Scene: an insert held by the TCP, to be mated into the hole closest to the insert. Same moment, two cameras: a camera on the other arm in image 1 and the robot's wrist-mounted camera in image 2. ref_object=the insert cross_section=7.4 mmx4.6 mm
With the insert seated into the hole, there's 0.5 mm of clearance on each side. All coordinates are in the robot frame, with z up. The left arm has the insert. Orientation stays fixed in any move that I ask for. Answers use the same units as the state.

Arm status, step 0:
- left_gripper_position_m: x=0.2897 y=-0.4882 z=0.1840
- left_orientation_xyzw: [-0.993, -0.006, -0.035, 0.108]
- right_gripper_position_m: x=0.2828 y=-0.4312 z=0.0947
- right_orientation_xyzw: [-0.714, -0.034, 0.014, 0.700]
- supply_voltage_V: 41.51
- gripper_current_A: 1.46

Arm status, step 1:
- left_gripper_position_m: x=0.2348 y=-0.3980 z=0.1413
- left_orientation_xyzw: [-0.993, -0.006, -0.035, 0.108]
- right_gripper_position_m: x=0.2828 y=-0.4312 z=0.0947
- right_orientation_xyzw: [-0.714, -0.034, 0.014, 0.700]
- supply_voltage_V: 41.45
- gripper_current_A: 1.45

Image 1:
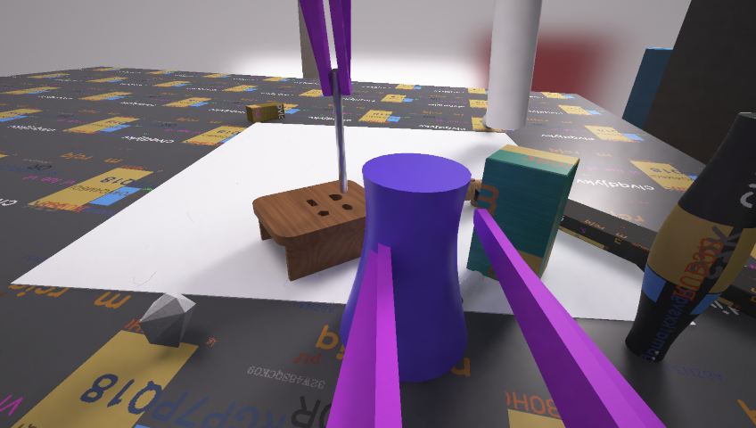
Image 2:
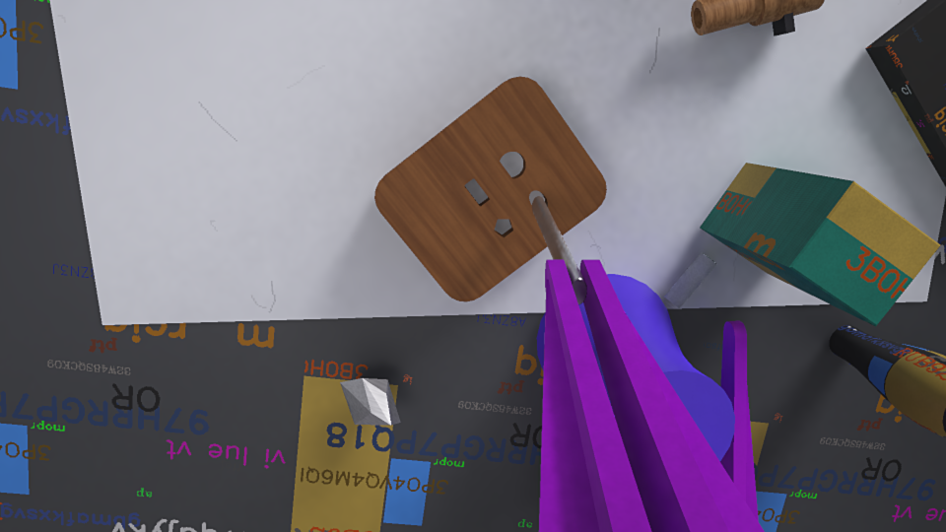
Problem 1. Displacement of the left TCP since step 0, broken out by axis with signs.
x=-0.0549 y=0.0902 z=-0.0427
